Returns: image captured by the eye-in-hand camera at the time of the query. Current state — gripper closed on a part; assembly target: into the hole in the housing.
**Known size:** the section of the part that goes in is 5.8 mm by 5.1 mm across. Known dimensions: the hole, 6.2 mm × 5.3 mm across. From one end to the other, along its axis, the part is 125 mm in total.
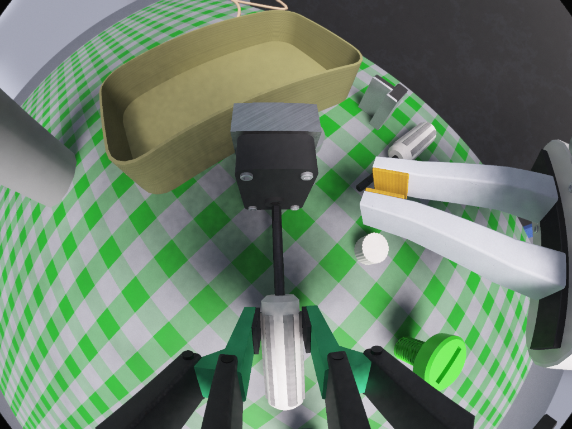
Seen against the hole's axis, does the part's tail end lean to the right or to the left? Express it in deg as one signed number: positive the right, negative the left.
0
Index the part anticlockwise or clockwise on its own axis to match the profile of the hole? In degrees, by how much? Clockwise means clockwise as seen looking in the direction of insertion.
Can't tell exactly from this view: somewhere between 34° clockwise and 15° anticlockwise. A closer look or another angle would help.
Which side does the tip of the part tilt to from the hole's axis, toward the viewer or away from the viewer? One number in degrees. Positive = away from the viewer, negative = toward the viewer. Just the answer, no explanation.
0
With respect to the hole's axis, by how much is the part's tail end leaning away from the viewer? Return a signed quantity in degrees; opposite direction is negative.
0
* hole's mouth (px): (275, 203)
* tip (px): (276, 206)
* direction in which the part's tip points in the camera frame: [-0.05, -0.96, 0.29]
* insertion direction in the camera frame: [-0.05, -0.96, 0.29]
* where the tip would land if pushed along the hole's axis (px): (276, 203)
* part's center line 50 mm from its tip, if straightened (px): (279, 290)
